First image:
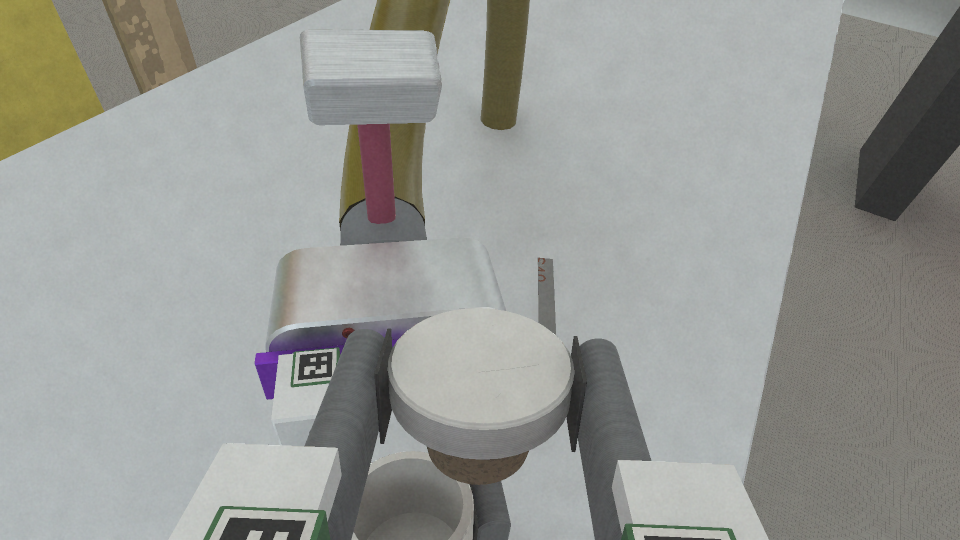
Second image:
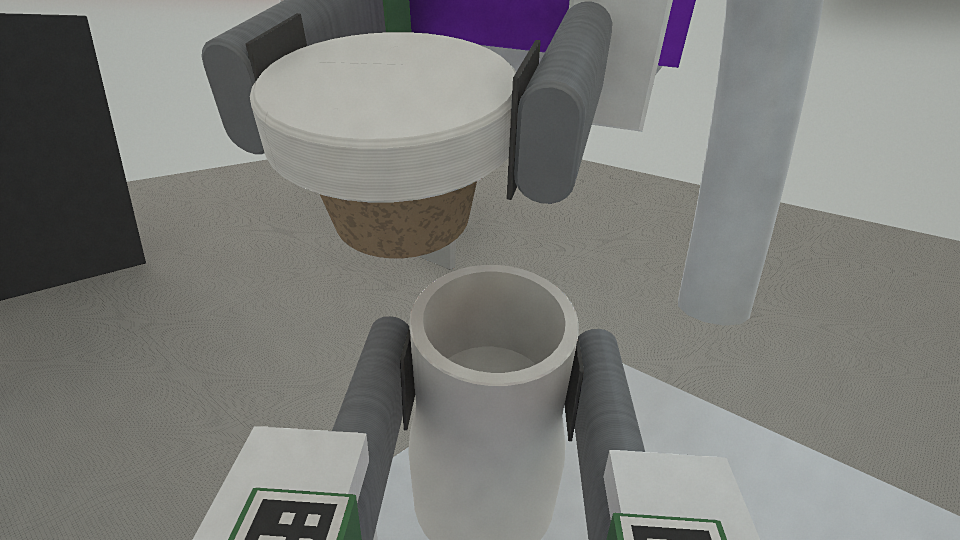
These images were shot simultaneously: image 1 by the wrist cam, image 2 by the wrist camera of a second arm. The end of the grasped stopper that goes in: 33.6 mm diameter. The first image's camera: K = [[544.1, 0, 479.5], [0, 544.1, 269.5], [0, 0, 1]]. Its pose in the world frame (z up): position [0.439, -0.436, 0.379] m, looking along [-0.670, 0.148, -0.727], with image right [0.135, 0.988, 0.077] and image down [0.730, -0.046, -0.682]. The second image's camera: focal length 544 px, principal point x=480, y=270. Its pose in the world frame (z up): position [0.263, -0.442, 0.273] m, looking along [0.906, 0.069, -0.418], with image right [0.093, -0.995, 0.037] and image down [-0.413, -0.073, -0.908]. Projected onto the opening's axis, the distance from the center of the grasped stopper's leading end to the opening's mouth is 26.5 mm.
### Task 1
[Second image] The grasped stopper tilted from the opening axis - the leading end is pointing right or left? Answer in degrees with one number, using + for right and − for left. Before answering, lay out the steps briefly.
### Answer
Leading end at x=402, y=215
30 mm back along its center line: x=388, y=77
If it were straight, that would be at x=391, y=75
The difference has a component of 2.5 px left
At about 5.68 px/mm, that's 2.5 / 5.68 = 0.4 mm
Its rear end leans asin(0.4 / 30) = 1° that way, so its leading end points right
Final answer: 1
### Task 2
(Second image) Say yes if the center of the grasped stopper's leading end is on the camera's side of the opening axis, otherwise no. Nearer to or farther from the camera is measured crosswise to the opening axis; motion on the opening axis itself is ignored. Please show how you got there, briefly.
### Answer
The second image: leading end at x=402, y=215, opening at x=494, y=317
The first image: leading end at x=477, y=442, opening at x=407, y=504
Let g be the gap along the axis, d the offset away from the second image's camera, and s the offset to the right in the second image
s ≈ -20.4 mm
In the second image it looks 20.5 mm out along the axis: 0.71 g + 0.7 d + 0.08 s = 20.5
In the first image it looks 13.5 mm out along the axis: 0.57 g - 0.81 d - 0.1 s = 13.5
Solving: g = 26.6 mm, d = 4.6 mm
Final answer: No
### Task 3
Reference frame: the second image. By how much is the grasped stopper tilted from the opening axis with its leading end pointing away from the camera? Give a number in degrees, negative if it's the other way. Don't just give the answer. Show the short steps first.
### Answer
If it were straight, the grasped stopper would be seen about 56° from end-on
It's seen about 54° from end-on
Its rear end leans 56 - 54 = 2° towards the camera, so its leading end points away from the camera
Final answer: 2
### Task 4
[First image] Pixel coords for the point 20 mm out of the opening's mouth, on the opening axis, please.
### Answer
x=404, y=460
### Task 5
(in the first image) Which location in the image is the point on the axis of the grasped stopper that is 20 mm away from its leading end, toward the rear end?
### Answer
x=480, y=388
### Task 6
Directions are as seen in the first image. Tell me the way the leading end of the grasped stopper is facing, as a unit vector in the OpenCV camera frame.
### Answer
[-0.03, 0.87, 0.49]
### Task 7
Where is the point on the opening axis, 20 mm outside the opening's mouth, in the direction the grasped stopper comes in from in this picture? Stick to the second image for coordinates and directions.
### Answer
x=497, y=251
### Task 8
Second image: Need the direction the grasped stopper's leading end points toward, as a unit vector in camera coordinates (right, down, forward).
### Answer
[-0.01, 0.74, 0.67]
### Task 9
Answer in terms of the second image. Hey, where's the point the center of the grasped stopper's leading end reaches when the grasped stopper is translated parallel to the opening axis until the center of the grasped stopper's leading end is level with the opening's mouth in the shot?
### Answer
x=409, y=305
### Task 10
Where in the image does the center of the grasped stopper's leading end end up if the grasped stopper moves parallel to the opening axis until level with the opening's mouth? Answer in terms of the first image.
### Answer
x=475, y=501
